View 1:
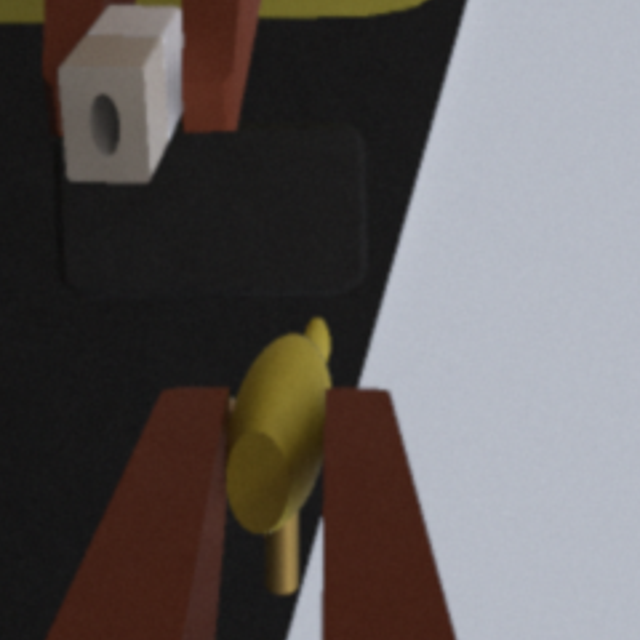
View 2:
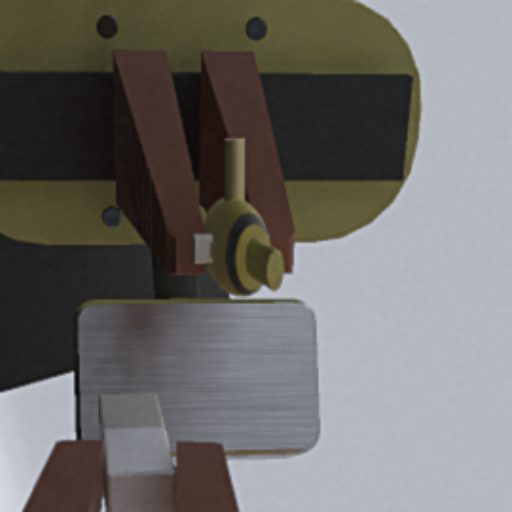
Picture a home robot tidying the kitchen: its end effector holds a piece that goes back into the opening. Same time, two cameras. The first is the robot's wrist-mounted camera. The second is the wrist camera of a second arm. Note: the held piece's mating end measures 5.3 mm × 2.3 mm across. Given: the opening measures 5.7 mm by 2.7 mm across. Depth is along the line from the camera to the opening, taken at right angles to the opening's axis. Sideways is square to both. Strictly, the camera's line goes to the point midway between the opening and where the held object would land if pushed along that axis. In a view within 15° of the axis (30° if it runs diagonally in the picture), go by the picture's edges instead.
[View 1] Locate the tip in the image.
(317, 343)
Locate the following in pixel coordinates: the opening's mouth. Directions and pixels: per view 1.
(105, 125)
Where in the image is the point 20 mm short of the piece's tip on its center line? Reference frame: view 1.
(282, 426)
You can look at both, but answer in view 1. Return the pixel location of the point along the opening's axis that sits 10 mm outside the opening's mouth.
(83, 160)
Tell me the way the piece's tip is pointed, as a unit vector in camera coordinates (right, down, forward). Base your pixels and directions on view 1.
[0.11, -0.39, 0.91]
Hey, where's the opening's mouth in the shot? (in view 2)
(128, 431)
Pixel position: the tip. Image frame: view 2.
(275, 271)
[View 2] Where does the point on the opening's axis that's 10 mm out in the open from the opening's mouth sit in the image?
(123, 403)
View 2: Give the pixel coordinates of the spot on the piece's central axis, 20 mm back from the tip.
(235, 247)
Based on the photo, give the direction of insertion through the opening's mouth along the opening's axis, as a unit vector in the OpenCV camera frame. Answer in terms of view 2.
[0.14, 0.42, -0.90]
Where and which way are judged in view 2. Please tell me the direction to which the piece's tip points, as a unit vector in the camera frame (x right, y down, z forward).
[0.23, 0.33, -0.91]
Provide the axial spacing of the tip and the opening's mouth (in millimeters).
0.4
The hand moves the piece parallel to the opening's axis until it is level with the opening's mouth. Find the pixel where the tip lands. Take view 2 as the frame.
(276, 271)
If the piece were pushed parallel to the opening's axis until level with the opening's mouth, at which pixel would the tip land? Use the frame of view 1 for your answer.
(317, 341)
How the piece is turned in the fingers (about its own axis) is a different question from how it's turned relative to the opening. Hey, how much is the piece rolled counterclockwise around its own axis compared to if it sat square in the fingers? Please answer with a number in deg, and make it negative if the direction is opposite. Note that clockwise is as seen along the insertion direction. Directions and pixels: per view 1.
0
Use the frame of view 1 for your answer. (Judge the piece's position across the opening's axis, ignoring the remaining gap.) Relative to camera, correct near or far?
Near
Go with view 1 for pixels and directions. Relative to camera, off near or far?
Far
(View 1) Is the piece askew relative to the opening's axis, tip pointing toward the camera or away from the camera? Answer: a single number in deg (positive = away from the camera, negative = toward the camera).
+3
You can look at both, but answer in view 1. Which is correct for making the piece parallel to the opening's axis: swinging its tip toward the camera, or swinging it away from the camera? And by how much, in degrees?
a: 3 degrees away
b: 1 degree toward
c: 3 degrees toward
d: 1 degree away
c
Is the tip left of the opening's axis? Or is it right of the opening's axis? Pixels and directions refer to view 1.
Right
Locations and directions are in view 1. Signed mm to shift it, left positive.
24.6 mm
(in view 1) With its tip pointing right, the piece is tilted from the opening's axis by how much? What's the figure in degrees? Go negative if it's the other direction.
+7
